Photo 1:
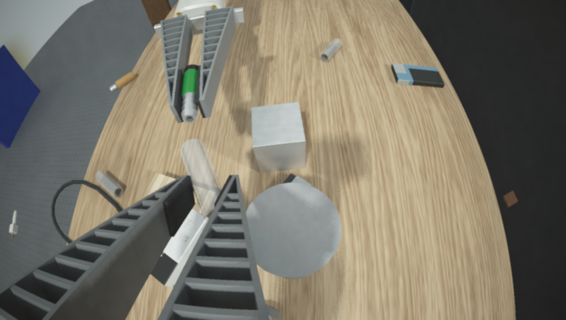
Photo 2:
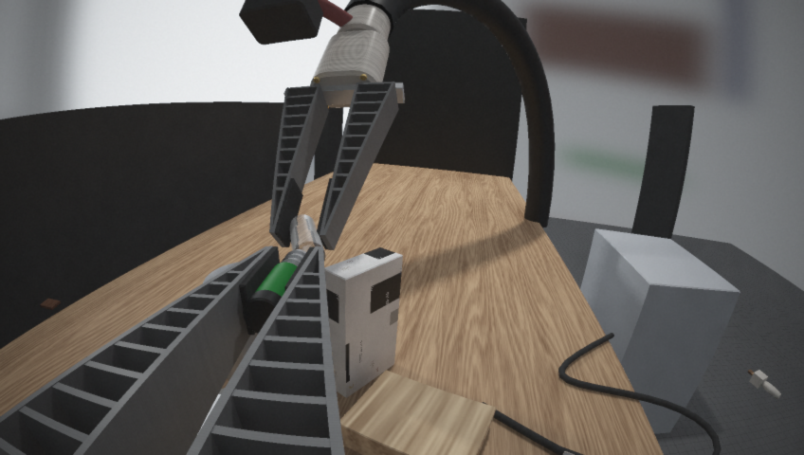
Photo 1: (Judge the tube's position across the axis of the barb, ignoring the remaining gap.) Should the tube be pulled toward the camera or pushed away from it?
pulled

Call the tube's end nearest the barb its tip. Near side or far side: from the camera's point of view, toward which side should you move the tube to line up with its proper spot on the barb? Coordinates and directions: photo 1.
Near side

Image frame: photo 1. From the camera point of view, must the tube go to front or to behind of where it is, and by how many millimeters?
To front, 5.2 mm

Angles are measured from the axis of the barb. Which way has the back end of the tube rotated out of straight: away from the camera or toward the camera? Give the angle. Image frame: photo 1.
Toward the camera, 7°

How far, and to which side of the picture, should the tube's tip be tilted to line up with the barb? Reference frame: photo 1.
16° to the right

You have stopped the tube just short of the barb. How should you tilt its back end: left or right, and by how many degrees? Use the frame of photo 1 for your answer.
Left, 16°

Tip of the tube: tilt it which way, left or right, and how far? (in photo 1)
16° to the right

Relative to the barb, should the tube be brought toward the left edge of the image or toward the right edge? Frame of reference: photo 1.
It should be brought toward the left edge.

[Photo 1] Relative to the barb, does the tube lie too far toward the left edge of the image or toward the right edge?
It lies too far toward the right edge.

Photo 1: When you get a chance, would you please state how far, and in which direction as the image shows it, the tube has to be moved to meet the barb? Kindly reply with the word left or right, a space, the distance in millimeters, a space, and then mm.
left 2.0 mm
